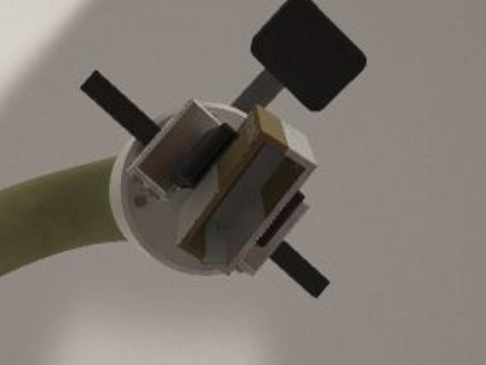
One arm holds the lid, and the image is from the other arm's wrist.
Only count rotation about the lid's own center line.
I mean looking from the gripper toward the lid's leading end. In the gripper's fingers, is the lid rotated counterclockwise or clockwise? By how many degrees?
clockwise, 9°
